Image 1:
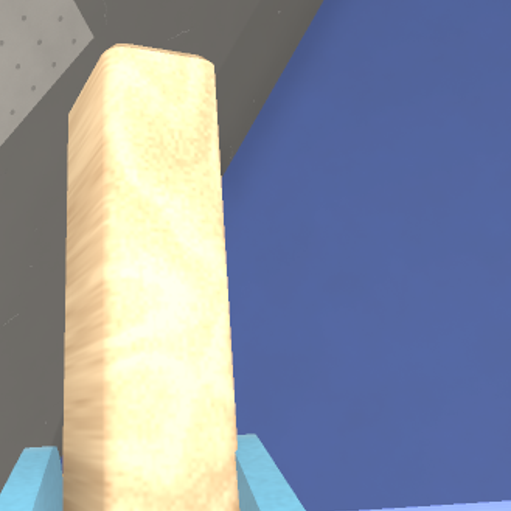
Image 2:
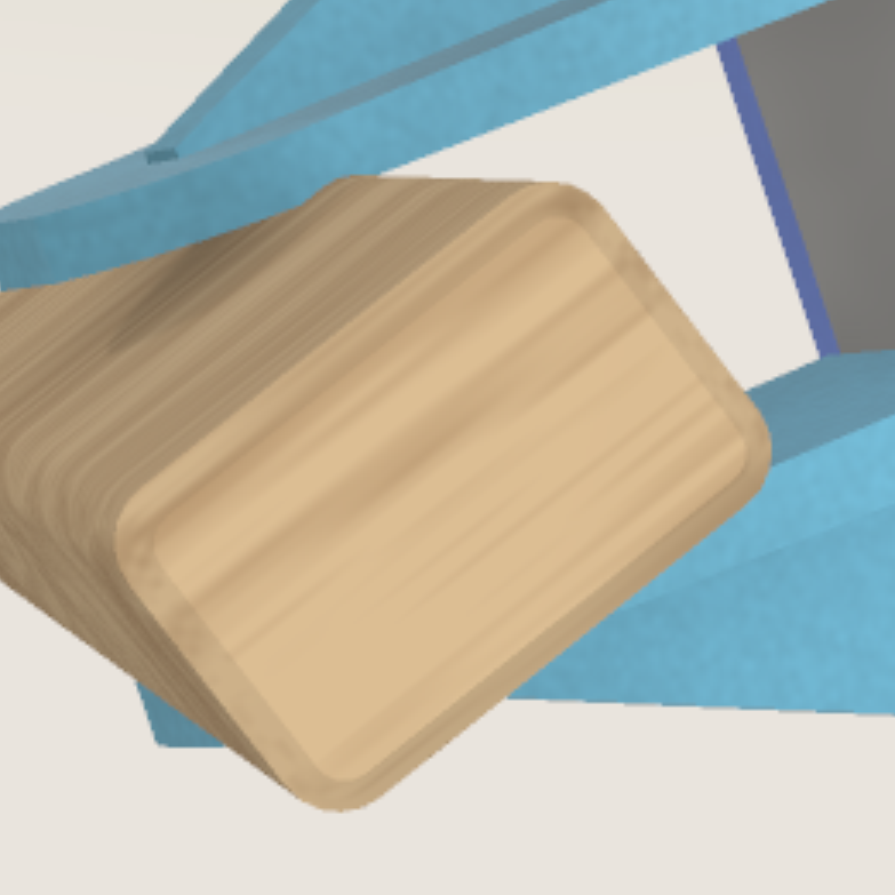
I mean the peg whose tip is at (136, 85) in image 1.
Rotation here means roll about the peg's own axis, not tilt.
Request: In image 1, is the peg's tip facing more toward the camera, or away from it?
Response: away
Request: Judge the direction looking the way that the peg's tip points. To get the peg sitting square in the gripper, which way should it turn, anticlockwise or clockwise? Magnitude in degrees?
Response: anticlockwise, 19 degrees
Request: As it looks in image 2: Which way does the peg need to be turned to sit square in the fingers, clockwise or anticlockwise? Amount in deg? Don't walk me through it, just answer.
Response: clockwise, 19 degrees
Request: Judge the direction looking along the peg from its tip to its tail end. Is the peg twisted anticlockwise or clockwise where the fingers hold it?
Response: anticlockwise
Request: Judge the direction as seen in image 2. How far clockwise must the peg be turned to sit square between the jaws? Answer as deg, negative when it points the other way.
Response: 19
